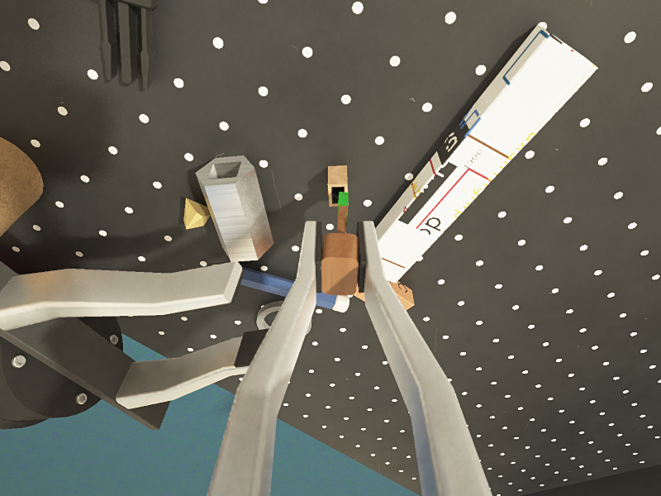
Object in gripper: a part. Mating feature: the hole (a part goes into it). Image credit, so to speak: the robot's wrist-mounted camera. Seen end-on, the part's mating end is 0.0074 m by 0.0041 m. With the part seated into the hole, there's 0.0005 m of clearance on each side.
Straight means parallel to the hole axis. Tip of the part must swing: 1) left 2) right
1

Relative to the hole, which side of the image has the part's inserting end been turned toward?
Right
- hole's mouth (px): (338, 195)
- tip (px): (343, 198)
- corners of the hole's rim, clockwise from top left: (332, 187), (343, 187), (344, 202), (333, 203)
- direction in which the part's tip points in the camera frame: [0.06, -0.67, 0.74]

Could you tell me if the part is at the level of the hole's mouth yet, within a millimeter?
no
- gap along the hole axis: 3.4 mm
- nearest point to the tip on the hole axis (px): (338, 199)
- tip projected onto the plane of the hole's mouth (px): (343, 194)
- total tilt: 2.6°
